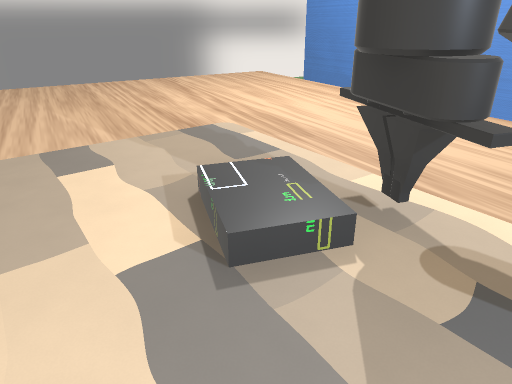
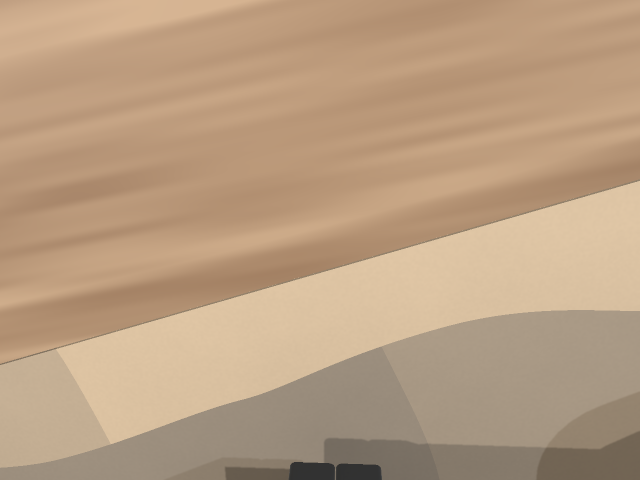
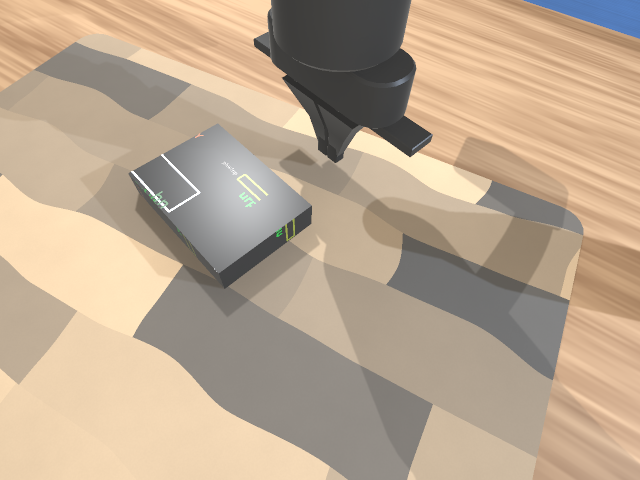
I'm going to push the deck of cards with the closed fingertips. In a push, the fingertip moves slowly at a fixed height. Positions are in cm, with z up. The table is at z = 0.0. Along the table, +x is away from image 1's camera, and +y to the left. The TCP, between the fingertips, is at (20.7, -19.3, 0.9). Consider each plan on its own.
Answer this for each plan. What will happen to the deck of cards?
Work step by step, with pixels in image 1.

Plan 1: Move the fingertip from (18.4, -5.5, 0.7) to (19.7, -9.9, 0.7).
Center of mass: (265, 200)
Path: (165, 218) to (242, 207)
The line of the push goes through the center of mass.
That leaves almost no lever to turn it.
Answer: It slides along with almost no turn.

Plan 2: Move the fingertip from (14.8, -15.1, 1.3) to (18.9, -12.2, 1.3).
Center of mass: (265, 200)
Path: (350, 242) to (281, 204)
The line of the push goes through the center of mass.
That leaves almost no lever to turn it.
Answer: It slides along with almost no turn.

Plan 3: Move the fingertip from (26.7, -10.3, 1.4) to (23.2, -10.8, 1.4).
Center of mass: (265, 200)
Path: (250, 157) to (257, 175)
The line of the push goes through the center of mass.
That leaves almost no lever to turn it.
Answer: It slides along with almost no turn.

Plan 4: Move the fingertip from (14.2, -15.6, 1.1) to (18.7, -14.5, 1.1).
Center of mass: (265, 200)
Path: (362, 254) to (323, 209)
Looking along the push, its line passes 2.8 cm right of the center of mass.
Pushing on the right turns it counterclockwise.
Answer: It slides, and turns counterclockwise by about 20° (seen from above).

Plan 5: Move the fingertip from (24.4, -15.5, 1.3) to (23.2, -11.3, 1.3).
Center of mass: (265, 200)
Path: (324, 169) to (264, 176)
Looking along the push, its line passes 2.9 cm right of the center of mass.
Pushing on the right turns it counterclockwise.
Answer: It slides, and turns counterclockwise by about 20° (seen from above).

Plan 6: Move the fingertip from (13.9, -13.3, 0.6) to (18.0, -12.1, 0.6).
Center of mass: (265, 200)
Path: (312, 266) to (280, 222)
Looking along the push, its line passes 0.2 cm right of the center of mass.
That leaves almost no lever to turn it.
Answer: It slides along with almost no turn.

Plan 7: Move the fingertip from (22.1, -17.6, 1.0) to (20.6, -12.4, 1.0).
Center of mass: (265, 200)
Path: (361, 185) to (283, 196)
Looking along the push, its line passes 0.1 cm right of the center of mass.
That leaves almost no lever to turn it.
Answer: It slides along with almost no turn.

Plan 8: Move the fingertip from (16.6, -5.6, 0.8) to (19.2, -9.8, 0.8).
Center of mass: (265, 200)
Path: (157, 232) to (239, 210)
Looking along the push, its line passes 0.1 cm right of the center of mass.
That leaves almost no lever to turn it.
Answer: It slides along with almost no turn.
